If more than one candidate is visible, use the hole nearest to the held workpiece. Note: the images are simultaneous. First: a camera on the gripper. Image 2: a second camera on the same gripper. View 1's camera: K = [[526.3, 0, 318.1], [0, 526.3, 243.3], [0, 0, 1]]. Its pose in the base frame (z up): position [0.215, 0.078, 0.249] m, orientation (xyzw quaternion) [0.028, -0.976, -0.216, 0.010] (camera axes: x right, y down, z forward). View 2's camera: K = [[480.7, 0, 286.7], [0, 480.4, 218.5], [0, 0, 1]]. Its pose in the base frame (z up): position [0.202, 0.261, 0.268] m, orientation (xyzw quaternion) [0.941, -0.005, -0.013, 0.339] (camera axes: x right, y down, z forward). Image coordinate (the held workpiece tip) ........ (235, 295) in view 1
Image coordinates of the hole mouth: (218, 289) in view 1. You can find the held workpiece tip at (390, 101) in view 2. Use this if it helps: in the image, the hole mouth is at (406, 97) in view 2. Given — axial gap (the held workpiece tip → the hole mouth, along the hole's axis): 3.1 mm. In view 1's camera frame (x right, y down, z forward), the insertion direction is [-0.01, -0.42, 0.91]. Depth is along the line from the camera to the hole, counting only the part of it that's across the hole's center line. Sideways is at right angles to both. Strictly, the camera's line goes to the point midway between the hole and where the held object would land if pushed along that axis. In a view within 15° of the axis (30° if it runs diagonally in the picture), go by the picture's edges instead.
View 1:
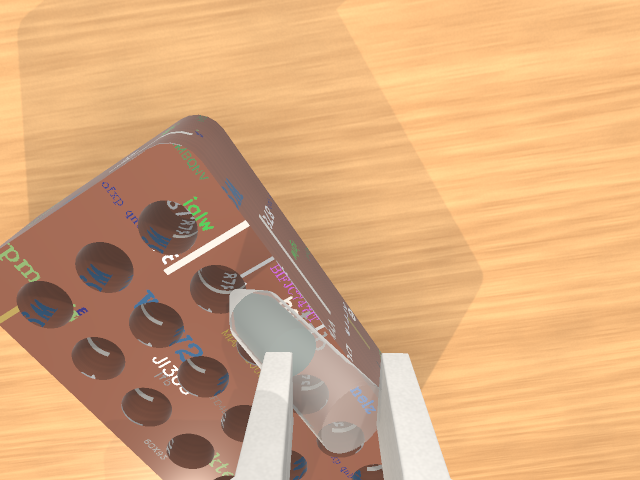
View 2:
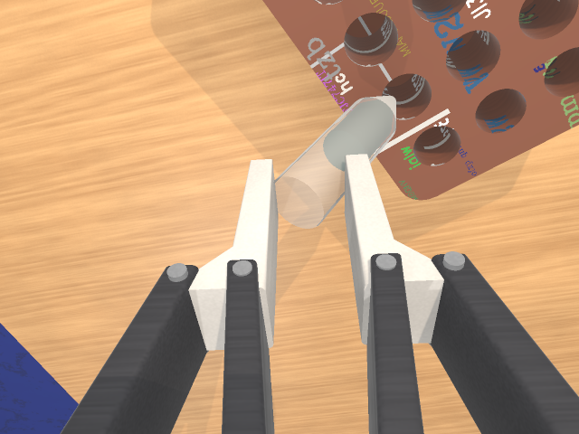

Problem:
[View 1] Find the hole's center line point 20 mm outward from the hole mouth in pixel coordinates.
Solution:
(207, 320)
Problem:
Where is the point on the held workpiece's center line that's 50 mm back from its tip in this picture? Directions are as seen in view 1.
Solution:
(307, 370)
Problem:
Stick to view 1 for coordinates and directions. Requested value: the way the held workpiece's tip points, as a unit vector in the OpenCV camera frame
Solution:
[-0.52, -0.34, 0.78]
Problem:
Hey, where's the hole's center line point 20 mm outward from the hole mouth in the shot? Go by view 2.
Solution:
(415, 121)
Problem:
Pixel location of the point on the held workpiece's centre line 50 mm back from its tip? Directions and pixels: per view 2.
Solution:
(331, 165)
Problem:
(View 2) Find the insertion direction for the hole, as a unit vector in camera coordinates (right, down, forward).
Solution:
[0.02, -0.64, 0.77]
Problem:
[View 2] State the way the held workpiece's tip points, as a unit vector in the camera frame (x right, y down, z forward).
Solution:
[0.53, -0.58, 0.62]
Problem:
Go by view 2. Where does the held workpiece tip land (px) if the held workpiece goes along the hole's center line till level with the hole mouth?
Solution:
(389, 97)
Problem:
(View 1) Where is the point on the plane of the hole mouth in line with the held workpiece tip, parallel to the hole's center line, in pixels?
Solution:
(237, 290)
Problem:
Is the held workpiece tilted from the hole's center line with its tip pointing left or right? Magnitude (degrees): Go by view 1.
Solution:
Left, 29°
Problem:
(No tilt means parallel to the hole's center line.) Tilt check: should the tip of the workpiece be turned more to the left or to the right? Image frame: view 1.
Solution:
right
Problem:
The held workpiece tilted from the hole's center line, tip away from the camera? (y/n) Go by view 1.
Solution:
Yes
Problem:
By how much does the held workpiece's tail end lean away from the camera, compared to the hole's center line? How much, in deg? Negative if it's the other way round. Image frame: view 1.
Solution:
-12
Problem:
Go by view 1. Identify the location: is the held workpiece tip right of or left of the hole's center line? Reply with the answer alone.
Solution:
Right
